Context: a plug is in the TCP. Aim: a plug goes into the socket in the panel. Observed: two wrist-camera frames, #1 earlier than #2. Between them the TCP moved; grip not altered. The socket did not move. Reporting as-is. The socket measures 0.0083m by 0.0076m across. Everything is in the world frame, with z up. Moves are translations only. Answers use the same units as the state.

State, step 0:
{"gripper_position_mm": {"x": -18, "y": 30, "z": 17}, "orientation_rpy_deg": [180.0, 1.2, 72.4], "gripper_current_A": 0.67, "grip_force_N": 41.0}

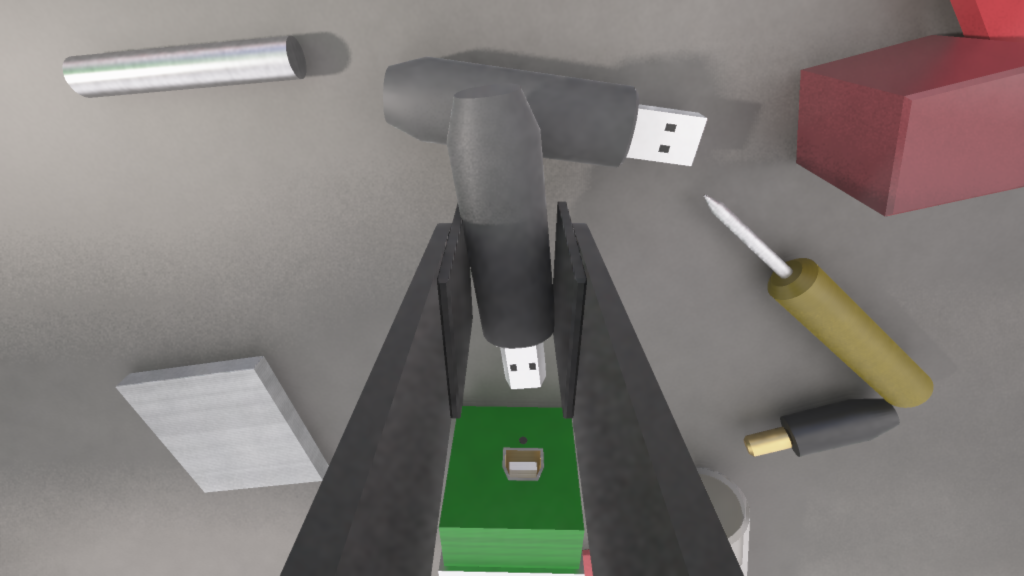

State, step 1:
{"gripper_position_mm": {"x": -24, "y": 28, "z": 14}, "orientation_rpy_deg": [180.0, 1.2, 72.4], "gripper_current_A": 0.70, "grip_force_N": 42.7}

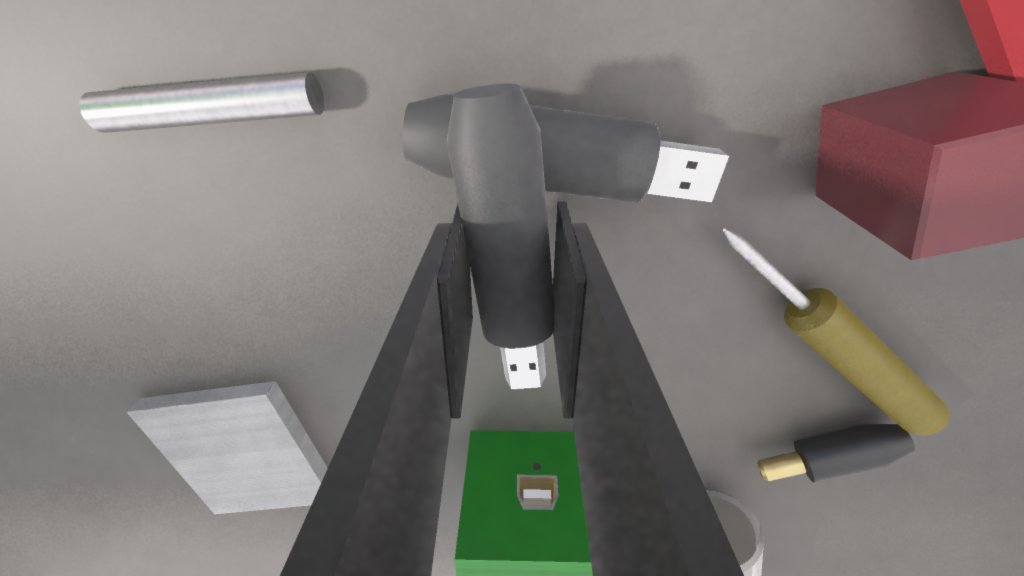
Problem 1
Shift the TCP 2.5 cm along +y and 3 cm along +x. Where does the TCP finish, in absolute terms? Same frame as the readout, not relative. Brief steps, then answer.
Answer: Now at {"x": -24, "y": 28, "z": 14}
Move by {"x": 30, "y": 25, "z": 0}
x: -24 + 30 = 6
y: 28 + 25 = 53
z: 14 + 0 = 14
So: {"x": 6, "y": 53, "z": 14}

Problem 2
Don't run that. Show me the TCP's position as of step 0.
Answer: {"x": -18, "y": 30, "z": 17}
